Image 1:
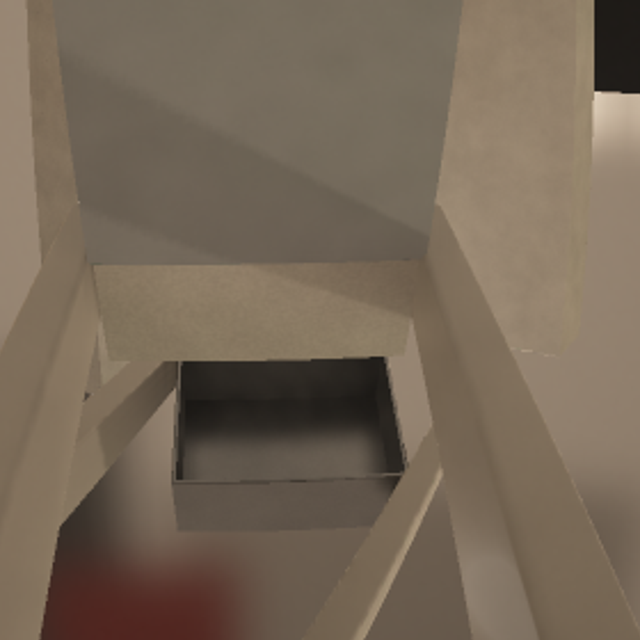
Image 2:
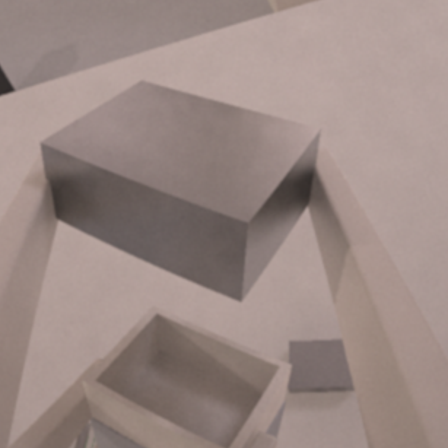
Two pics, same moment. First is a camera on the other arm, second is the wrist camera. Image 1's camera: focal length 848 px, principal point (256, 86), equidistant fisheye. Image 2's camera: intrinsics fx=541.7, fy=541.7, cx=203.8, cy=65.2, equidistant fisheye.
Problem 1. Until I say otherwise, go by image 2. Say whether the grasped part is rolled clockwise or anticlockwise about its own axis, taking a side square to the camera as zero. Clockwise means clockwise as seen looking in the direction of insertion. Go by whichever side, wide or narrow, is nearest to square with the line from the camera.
clockwise
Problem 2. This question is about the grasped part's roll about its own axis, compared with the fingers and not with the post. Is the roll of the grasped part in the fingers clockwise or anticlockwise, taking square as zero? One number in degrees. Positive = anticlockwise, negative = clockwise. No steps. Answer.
-32
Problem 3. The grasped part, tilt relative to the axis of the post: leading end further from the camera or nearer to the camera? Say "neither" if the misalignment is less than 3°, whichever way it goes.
neither
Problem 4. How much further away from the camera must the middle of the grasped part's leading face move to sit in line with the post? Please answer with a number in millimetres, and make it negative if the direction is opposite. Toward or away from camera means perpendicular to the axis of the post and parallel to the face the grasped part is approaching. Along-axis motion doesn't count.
-14.8
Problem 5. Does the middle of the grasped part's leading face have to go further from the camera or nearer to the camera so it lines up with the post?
nearer
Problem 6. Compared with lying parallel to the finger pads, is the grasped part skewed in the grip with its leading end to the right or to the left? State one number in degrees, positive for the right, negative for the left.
0
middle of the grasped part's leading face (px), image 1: (287, 411)
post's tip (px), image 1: (254, 285)
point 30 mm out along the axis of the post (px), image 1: (254, 382)
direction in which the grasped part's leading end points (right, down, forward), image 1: [0.00, -0.87, -0.50]
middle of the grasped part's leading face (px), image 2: (183, 212)
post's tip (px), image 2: (188, 376)
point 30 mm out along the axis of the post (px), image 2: (188, 317)
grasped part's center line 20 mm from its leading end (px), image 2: (183, 149)
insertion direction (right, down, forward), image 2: [-0.02, 0.92, 0.39]
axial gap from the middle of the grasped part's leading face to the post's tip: 56.4 mm
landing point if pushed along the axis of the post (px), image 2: (185, 340)
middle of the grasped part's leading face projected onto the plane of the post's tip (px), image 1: (294, 244)
